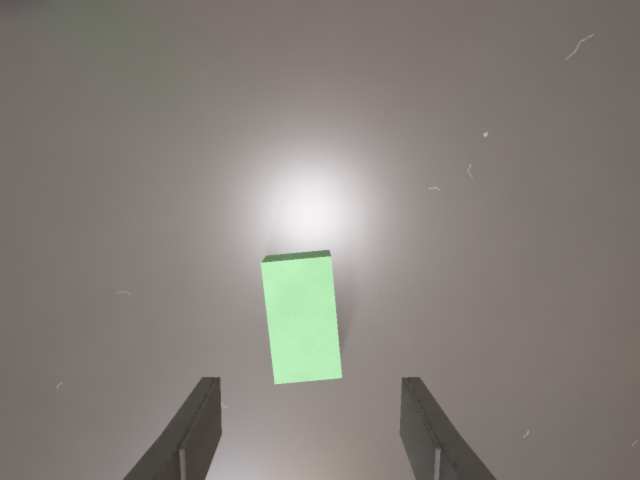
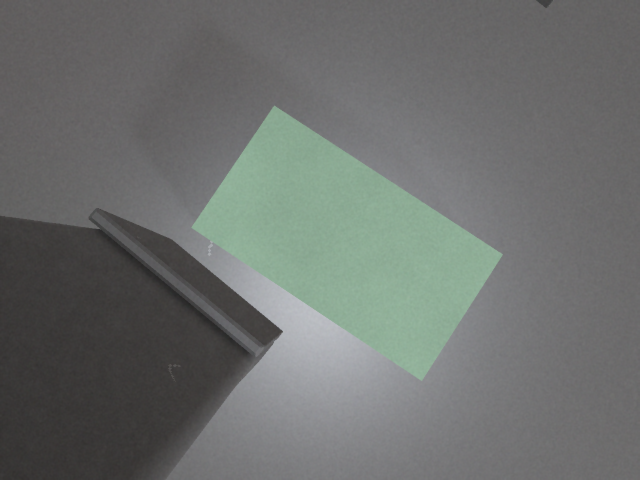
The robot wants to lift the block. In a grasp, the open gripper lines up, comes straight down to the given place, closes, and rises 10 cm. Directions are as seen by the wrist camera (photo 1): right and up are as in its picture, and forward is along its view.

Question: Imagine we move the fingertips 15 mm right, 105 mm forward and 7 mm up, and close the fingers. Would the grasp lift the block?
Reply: No.

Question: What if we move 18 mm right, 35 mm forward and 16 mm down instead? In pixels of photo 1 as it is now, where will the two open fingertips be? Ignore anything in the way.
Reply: (285, 406) and (424, 406)

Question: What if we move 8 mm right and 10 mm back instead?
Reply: (240, 420) and (435, 420)

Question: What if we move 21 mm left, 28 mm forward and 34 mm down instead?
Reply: (186, 458) and (333, 457)

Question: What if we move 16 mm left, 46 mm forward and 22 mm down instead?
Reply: (212, 408) and (342, 408)

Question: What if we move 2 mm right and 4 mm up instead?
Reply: (227, 393) and (407, 393)

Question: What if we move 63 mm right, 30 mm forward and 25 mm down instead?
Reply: (395, 435) and (537, 434)

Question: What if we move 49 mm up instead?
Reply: (221, 255) and (400, 256)
